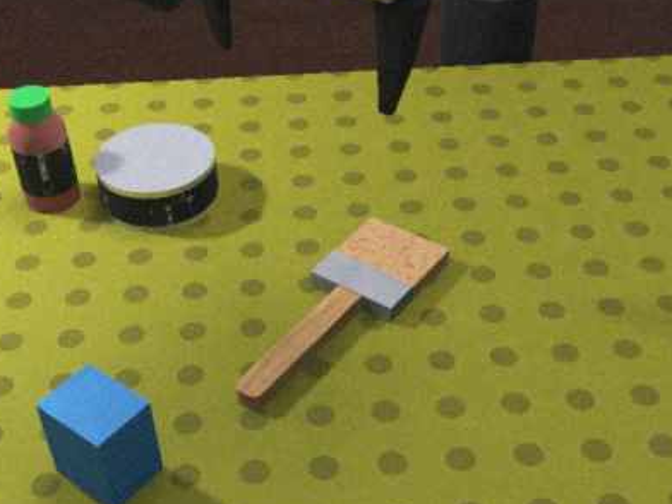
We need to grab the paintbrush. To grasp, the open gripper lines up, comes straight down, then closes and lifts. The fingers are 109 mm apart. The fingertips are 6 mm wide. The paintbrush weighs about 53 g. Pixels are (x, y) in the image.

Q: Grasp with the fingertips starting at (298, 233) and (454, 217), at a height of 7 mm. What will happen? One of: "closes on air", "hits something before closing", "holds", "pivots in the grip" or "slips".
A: slips
